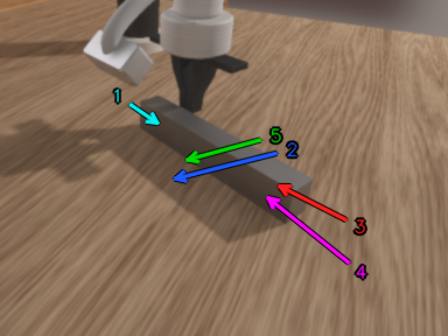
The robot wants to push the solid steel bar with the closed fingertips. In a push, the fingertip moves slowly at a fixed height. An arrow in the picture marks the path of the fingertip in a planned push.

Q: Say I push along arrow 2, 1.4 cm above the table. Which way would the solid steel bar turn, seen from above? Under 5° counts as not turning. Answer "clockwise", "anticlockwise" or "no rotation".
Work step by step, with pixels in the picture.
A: The push goes from (276, 153) to (175, 178).
In the picture, it goes mostly left.
The center of mass is at (211, 148).
The push's line passes below the center of mass.
Pushing left, below the center of mass, turns it clockwise.
Answer: clockwise
